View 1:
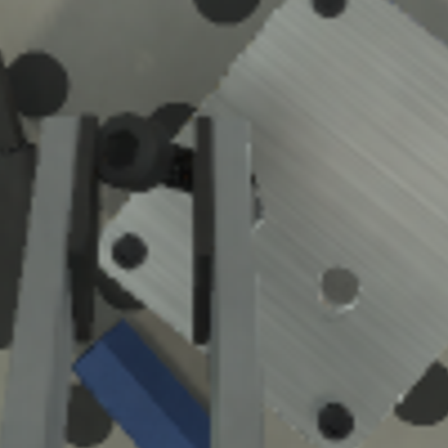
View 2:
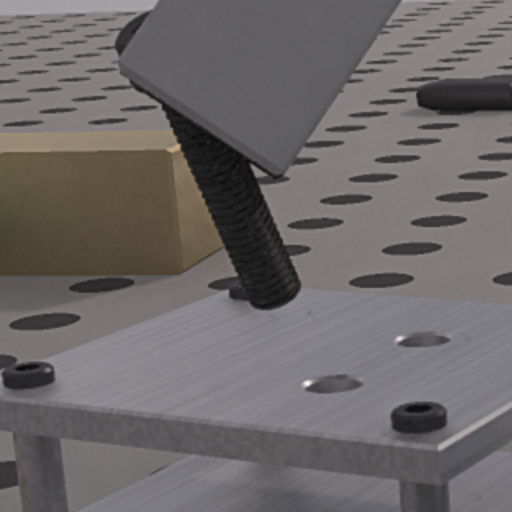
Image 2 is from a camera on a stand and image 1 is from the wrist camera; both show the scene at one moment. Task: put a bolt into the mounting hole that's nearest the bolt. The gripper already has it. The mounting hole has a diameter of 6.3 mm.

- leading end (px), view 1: (239, 187)
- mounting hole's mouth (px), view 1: (242, 210)
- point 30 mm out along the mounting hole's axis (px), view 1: (213, 251)
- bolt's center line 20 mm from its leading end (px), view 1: (173, 166)
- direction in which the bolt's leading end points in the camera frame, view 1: [0.48, 0.21, 0.85]
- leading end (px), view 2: (275, 294)
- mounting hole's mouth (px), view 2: (333, 383)
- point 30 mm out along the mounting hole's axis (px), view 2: (310, 108)
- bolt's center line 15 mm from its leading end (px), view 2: (225, 179)
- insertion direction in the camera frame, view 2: [0.04, 0.97, 0.25]
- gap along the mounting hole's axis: 10 mm
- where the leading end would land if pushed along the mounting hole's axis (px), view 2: (284, 386)
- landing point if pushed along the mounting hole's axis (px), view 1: (248, 176)
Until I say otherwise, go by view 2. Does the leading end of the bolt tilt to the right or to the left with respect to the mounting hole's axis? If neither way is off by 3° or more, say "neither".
right
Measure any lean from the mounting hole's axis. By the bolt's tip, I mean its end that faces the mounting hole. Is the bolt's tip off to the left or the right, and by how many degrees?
The right, 15°
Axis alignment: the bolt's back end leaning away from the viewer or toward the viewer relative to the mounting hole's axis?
toward
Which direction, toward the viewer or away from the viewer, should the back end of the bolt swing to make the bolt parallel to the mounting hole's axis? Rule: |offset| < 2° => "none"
away
